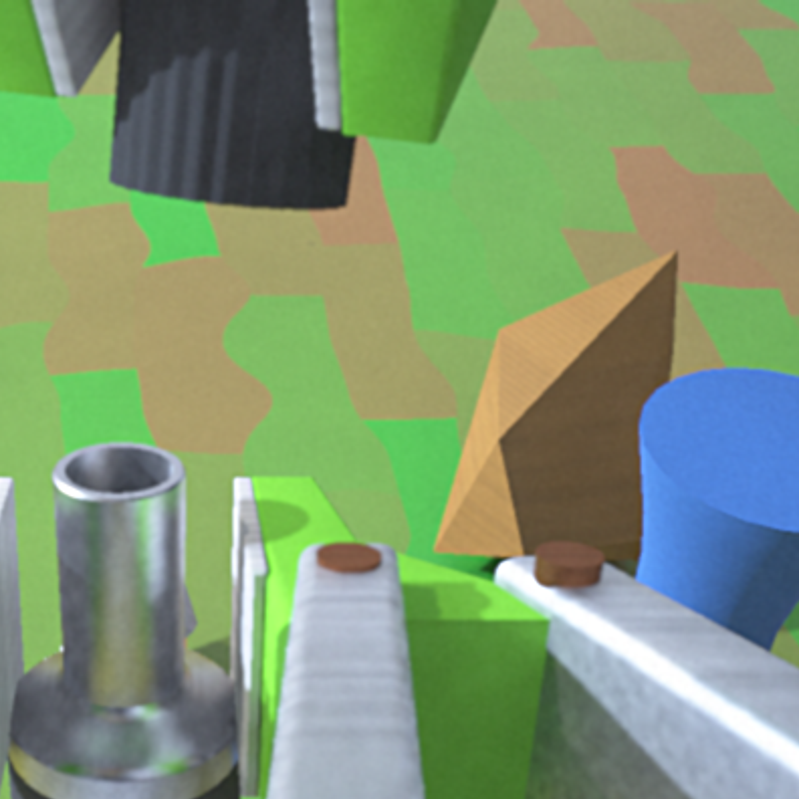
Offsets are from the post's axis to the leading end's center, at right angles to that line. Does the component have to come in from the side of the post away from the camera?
No

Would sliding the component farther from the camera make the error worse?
No

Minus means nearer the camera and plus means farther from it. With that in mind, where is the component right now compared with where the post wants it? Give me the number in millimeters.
-2 mm

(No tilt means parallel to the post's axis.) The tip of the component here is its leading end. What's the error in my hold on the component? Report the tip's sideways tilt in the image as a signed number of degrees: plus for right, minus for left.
-5°

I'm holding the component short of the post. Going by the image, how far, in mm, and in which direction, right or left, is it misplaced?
8 mm, right

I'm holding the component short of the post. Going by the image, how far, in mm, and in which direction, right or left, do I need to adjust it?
8 mm, left

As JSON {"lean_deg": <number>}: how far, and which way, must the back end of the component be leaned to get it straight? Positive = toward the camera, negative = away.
{"lean_deg": 7}

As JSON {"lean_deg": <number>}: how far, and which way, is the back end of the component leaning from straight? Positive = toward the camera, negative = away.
{"lean_deg": -7}
